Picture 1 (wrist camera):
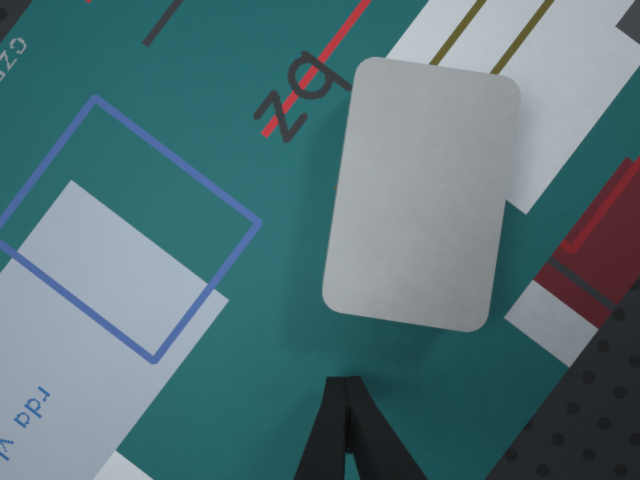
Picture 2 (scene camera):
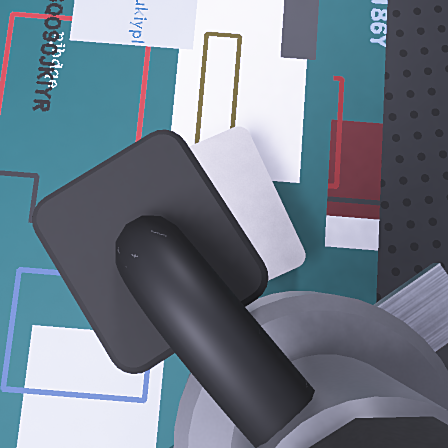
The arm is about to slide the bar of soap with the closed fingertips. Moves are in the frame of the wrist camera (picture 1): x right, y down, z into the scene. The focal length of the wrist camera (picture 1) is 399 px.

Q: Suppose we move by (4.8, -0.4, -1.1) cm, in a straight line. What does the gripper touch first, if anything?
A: Nothing

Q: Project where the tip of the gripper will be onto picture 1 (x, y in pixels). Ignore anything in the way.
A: (479, 397)

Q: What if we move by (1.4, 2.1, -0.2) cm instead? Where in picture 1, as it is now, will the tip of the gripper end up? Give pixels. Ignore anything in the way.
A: (382, 453)
